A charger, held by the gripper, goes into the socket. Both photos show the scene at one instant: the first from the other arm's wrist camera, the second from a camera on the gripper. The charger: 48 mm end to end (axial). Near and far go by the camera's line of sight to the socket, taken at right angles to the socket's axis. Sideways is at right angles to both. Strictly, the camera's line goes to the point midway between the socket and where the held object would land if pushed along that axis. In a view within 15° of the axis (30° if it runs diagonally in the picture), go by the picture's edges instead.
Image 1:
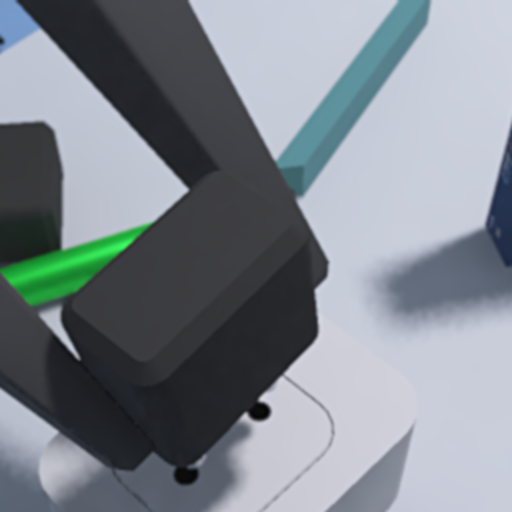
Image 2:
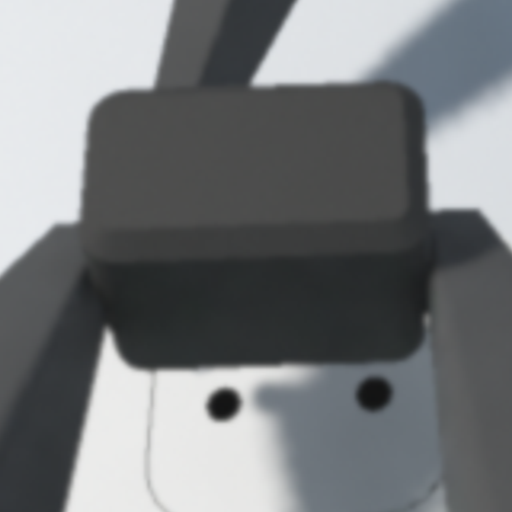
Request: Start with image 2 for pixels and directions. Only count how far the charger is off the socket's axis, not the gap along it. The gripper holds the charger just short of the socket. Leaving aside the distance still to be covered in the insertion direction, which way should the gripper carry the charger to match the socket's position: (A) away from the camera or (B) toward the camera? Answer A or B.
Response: B

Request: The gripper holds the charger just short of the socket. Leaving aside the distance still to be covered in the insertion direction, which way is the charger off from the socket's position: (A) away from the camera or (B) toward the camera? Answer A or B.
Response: A

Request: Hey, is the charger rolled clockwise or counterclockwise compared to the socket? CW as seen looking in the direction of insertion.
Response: counterclockwise

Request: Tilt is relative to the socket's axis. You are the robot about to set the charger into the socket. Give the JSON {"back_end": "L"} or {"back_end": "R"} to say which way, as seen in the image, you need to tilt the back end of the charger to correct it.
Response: {"back_end": "L"}
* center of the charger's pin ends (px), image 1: (230, 420)
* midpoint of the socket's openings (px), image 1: (223, 442)
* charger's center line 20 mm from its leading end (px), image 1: (214, 364)
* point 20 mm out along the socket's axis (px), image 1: (219, 380)
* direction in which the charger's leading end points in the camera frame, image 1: [0.08, 0.47, 0.88]
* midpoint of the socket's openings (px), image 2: (298, 399)
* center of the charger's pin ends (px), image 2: (280, 357)
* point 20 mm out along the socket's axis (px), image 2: (264, 333)
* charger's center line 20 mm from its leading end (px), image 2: (271, 284)
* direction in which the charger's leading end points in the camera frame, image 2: [-0.01, 0.59, 0.80]
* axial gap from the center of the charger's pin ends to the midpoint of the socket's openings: 9.0 mm
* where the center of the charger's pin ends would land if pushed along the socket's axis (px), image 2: (295, 385)
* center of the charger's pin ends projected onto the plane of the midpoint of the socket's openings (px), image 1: (231, 446)
